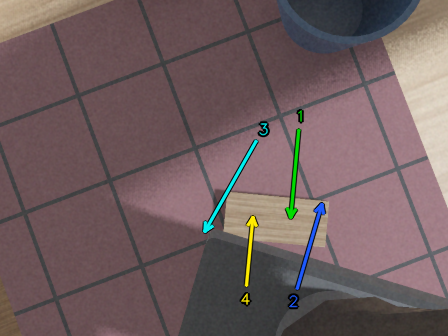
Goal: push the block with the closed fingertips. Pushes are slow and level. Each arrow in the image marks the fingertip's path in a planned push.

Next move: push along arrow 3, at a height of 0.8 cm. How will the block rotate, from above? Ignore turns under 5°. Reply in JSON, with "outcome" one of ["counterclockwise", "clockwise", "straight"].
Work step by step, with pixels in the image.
The push goes from [256, 141] to [204, 231].
In the image, it goes mostly down.
The center of mass is at [275, 218].
The push's line passes left of the center of mass.
Pushing down, left of the center of mass, turns it counterclockwise.
Answer: {"outcome": "counterclockwise"}
